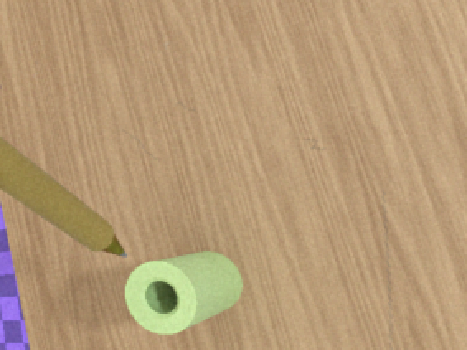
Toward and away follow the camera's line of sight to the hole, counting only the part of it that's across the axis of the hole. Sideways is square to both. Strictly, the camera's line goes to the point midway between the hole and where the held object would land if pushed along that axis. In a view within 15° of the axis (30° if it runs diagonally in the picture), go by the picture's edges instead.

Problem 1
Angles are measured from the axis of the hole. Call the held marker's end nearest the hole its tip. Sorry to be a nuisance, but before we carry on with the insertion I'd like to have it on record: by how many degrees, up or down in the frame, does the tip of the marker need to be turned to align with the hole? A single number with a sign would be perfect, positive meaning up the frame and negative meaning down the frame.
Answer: +20°
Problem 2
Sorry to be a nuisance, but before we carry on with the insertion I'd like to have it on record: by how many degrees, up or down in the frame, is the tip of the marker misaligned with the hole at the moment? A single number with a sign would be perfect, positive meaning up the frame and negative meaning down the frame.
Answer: -20°
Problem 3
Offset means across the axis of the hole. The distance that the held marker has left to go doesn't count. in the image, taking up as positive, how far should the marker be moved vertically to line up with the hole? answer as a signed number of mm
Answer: -16.6 mm
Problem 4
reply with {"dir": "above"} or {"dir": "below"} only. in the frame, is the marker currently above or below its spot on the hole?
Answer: {"dir": "above"}
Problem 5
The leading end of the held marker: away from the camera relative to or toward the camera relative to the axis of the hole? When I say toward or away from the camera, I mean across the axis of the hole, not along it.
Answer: away
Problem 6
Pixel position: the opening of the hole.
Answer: [159, 297]
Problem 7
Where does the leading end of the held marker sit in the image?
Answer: [125, 255]
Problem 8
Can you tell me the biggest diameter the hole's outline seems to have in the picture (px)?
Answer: 35 px
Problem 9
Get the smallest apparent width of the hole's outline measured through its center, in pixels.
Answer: 30 px
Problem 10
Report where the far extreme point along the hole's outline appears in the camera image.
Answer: [144, 300]
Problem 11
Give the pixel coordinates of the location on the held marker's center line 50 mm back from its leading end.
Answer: [57, 205]
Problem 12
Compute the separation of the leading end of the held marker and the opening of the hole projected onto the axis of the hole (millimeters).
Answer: 7.6 mm
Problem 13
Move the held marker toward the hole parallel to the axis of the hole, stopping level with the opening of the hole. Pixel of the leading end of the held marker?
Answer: [134, 254]
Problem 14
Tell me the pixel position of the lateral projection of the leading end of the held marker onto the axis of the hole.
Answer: [150, 300]
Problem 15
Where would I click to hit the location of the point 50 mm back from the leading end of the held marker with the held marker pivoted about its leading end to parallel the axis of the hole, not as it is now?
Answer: [50, 268]
